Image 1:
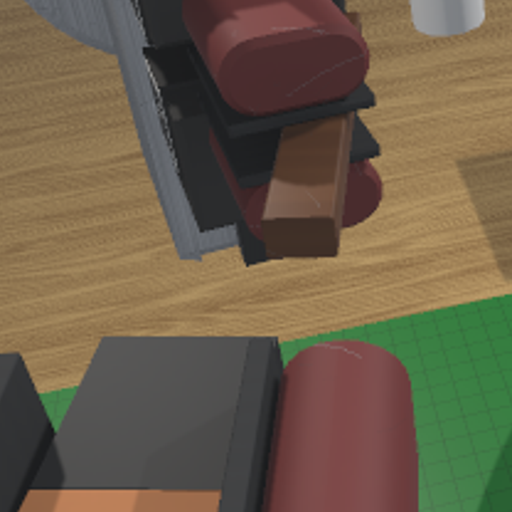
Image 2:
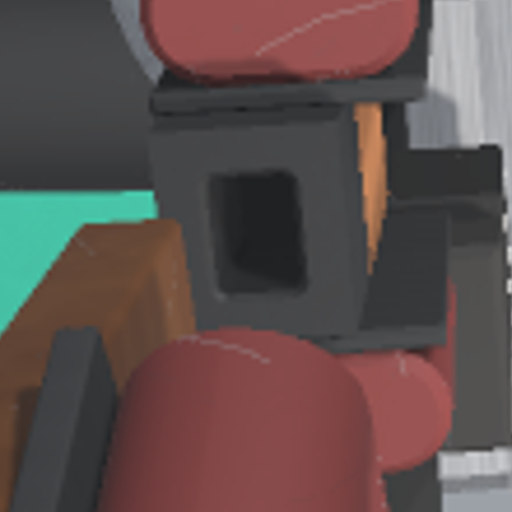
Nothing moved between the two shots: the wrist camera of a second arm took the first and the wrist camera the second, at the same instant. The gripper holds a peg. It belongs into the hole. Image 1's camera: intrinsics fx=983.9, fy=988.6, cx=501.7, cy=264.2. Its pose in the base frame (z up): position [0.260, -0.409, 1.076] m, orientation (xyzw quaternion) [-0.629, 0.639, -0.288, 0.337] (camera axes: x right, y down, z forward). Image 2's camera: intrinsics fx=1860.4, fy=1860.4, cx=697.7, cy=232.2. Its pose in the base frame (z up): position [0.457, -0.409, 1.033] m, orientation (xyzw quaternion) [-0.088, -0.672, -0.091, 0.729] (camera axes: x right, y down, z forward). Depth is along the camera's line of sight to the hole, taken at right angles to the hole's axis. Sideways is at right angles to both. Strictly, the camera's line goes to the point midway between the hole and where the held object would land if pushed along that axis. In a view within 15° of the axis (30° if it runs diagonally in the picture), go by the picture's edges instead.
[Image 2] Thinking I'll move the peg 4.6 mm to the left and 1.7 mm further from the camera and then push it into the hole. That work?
Not yet. That move goes the wrong way. Swing the peg's tail end 5° nearer to the camera, pivoting on its tip. Shift the peg 4.6 mm to the right and 1.7 mm further from the camera. Then slide it straight in.
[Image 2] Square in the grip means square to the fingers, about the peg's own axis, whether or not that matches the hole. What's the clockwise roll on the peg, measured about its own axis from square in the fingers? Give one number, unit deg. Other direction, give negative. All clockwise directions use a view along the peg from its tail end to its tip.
-1
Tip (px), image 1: (299, 239)
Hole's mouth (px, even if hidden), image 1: (204, 387)
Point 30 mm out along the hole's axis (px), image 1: (268, 201)
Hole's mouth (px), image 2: (253, 235)
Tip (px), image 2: (138, 289)
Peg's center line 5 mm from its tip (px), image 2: (119, 322)
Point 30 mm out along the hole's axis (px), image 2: (189, 370)
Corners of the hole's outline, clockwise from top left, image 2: (203, 179), (291, 173), (303, 291), (217, 297)
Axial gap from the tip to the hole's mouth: 26.5 mm
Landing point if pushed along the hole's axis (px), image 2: (206, 185)
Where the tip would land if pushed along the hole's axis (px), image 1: (251, 409)
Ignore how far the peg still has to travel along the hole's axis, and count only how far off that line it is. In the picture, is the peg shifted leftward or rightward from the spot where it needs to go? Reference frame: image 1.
It's shifted rightward.
